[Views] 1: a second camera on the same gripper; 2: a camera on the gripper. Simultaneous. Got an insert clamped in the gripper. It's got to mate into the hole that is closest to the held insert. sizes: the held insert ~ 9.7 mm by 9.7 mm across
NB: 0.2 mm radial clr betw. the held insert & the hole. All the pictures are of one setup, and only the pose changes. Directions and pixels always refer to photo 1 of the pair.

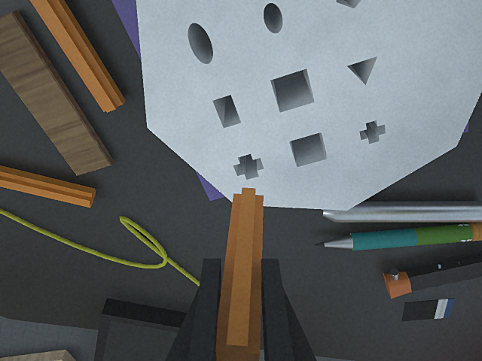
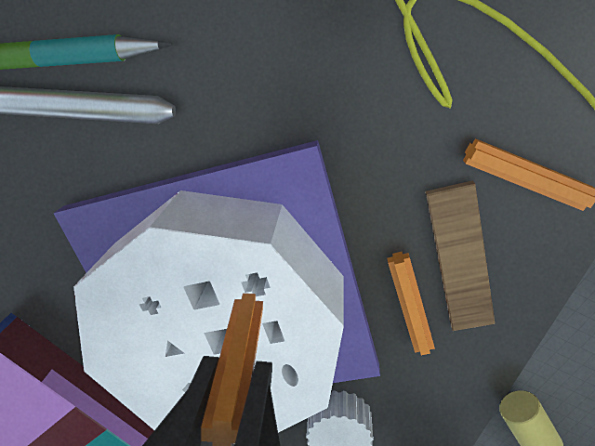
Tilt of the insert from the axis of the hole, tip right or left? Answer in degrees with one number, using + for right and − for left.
4
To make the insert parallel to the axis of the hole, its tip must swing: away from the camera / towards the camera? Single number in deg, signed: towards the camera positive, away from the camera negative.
-1
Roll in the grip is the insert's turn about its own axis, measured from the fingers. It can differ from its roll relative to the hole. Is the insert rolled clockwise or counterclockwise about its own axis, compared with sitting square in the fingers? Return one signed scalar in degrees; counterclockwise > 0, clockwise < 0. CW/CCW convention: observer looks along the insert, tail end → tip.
-2
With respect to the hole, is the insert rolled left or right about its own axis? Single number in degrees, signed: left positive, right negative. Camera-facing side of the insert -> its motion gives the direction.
-20
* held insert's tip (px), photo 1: (248, 199)
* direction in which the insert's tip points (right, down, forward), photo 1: [0.06, -0.60, 0.80]

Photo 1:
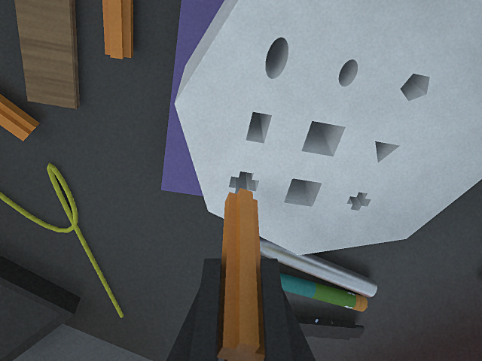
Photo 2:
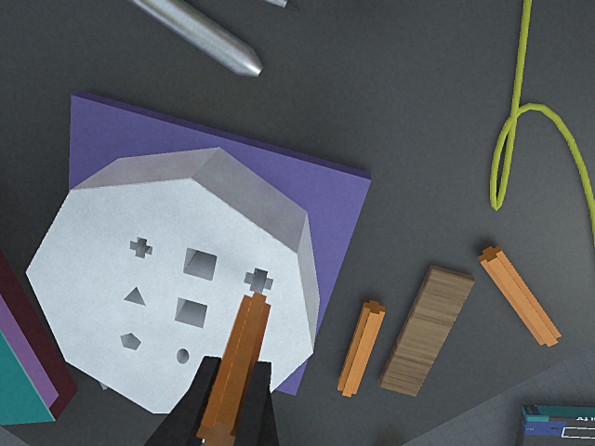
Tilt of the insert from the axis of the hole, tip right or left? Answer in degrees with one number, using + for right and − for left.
2
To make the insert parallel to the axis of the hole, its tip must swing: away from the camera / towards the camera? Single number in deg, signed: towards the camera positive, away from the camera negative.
0
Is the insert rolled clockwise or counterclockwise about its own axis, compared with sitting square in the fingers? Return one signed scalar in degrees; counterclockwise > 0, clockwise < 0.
-20
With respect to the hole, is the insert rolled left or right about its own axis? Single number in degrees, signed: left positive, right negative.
-9
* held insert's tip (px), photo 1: (241, 200)
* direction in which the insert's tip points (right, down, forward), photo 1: [0.00, -0.58, 0.82]

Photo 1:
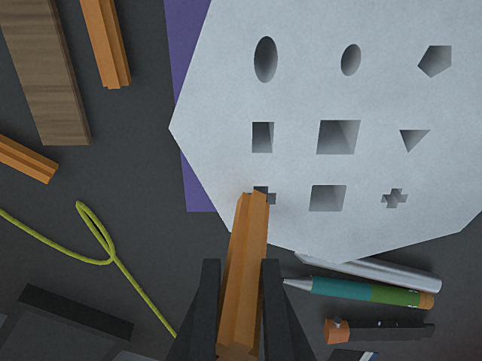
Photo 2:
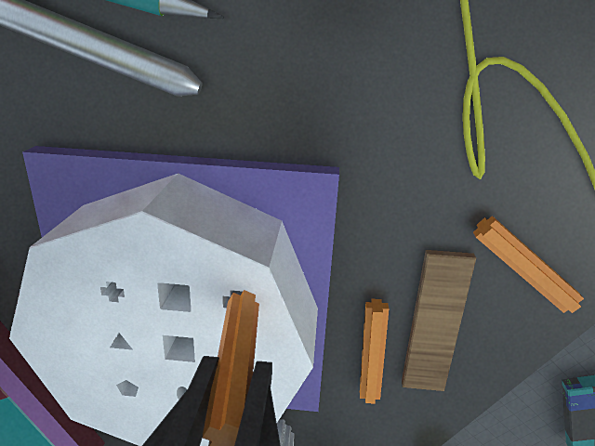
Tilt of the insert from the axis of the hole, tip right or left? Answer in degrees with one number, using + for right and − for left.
6
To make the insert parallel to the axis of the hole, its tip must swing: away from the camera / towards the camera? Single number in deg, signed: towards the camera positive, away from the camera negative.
1
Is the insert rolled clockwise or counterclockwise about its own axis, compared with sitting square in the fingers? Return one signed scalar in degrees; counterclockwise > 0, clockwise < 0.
-26
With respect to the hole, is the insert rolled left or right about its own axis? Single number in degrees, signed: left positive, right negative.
-26
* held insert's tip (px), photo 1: (253, 202)
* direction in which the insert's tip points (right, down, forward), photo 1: [0.11, -0.56, 0.82]

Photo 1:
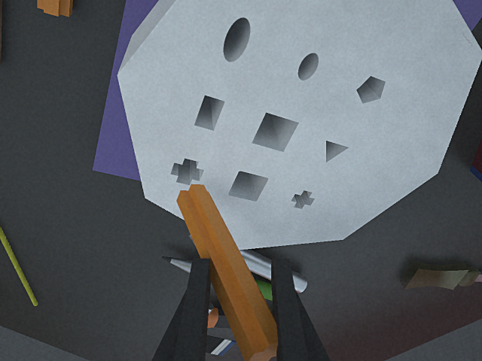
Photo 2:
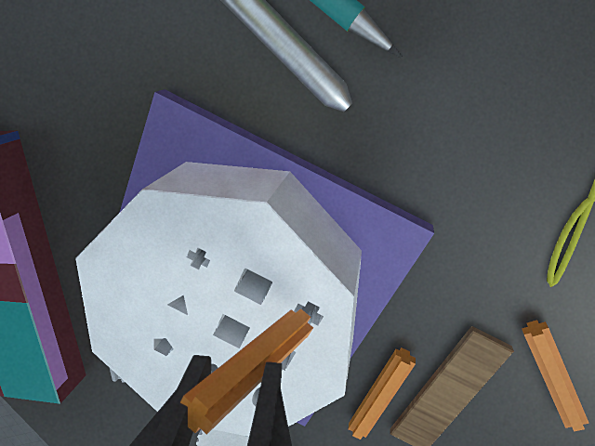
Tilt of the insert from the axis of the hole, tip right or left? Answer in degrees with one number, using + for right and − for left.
-17
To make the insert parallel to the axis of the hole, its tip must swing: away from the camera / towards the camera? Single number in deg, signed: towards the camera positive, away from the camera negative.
-5
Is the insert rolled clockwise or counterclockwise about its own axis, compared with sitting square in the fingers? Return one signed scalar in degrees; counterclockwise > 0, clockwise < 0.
-25
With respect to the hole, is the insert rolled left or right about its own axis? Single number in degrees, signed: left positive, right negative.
-2
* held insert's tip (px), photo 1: (192, 195)
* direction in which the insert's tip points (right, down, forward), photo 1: [-0.40, -0.64, 0.65]

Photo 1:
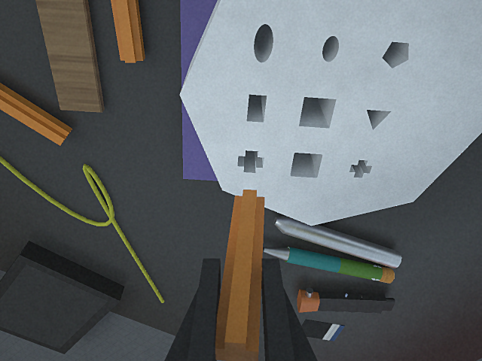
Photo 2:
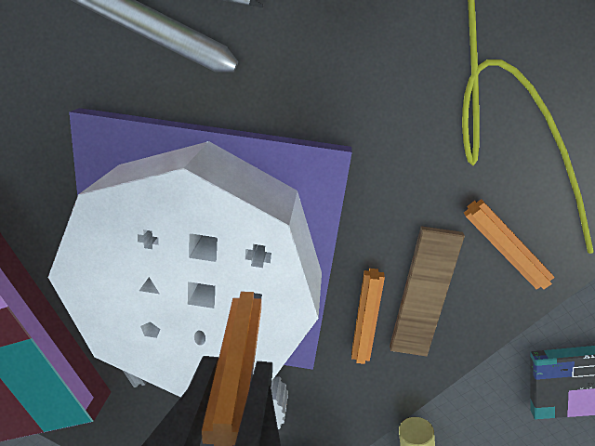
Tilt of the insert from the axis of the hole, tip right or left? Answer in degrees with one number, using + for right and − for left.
4
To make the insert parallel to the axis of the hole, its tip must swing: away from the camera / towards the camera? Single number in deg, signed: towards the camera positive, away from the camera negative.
1
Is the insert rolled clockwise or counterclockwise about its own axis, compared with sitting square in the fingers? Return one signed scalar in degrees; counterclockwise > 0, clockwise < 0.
0
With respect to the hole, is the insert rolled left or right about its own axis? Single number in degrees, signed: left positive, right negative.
4
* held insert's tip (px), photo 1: (249, 201)
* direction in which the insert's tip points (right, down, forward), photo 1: [0.08, -0.57, 0.82]

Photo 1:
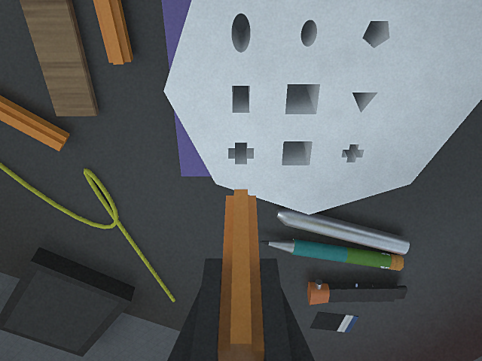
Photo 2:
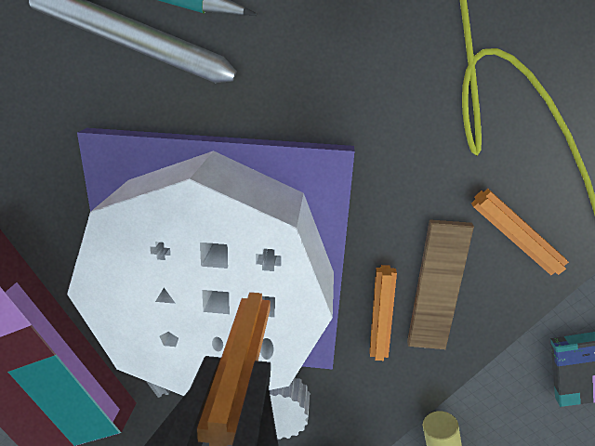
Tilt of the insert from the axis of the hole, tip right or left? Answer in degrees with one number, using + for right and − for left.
0
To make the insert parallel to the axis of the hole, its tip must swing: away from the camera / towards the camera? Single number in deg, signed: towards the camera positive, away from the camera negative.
0
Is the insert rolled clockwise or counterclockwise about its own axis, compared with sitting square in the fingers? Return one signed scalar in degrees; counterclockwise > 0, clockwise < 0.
0
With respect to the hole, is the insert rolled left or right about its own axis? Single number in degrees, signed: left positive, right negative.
0
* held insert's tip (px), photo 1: (240, 200)
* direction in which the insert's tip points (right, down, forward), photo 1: [0.00, -0.58, 0.82]
